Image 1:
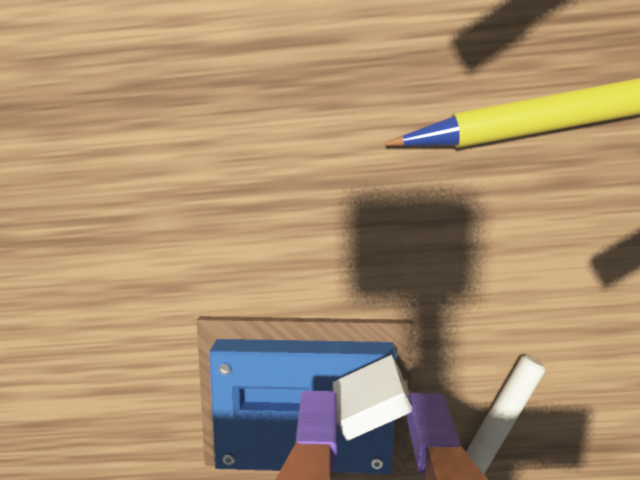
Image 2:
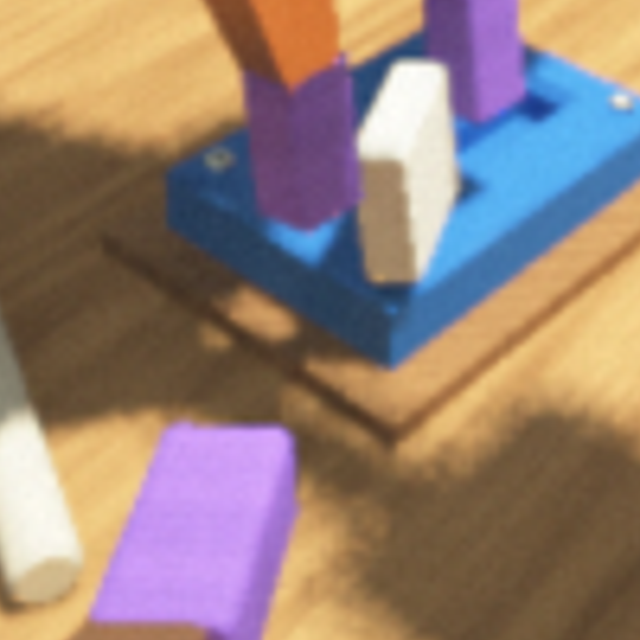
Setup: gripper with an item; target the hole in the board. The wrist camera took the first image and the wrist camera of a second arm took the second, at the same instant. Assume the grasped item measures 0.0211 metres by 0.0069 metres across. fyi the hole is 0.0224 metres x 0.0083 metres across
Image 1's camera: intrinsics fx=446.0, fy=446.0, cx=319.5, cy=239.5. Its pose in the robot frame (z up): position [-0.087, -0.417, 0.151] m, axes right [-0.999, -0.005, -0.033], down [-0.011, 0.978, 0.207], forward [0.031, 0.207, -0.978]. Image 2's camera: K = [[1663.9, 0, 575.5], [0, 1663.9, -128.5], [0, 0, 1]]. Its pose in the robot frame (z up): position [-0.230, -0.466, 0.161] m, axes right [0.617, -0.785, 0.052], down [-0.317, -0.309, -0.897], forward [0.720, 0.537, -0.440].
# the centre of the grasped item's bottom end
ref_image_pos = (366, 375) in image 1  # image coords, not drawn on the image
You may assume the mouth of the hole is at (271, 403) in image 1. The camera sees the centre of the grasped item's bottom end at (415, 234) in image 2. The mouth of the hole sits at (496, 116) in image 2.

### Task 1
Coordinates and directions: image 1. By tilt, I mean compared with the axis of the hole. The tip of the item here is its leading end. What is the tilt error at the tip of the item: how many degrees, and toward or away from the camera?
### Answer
5° toward the camera

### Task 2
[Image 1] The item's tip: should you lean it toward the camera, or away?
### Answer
away

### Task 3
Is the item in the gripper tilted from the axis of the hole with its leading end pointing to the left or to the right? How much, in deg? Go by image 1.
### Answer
4° left

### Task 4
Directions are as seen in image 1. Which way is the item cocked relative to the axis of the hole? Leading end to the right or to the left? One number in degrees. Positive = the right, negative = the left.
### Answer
-4

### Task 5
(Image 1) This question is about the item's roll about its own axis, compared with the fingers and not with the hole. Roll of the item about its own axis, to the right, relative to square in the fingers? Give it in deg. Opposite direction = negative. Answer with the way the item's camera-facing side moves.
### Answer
-28

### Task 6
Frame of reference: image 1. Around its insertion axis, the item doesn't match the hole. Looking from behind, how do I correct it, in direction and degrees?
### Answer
Clockwise by 28°

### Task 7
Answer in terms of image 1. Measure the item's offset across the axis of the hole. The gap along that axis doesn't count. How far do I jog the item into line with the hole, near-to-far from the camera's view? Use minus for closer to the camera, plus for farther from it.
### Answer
+14.6 mm

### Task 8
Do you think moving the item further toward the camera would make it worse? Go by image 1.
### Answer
Yes
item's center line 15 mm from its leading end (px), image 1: (372, 405)
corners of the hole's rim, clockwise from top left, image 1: (237, 391), (304, 392), (304, 414), (238, 413)
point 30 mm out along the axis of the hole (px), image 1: (255, 465)
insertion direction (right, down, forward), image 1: [0.03, -0.21, 0.98]
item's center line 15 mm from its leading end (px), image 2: (404, 141)
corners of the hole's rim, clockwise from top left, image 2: (426, 138), (522, 77), (563, 96), (468, 160)
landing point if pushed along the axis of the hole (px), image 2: (415, 252)
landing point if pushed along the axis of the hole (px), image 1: (365, 370)

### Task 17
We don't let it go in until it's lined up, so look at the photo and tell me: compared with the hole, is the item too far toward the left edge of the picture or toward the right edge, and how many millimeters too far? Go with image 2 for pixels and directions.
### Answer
Toward the left edge, 11.1 mm

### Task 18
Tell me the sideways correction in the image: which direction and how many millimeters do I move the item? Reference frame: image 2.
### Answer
Right, 11.1 mm
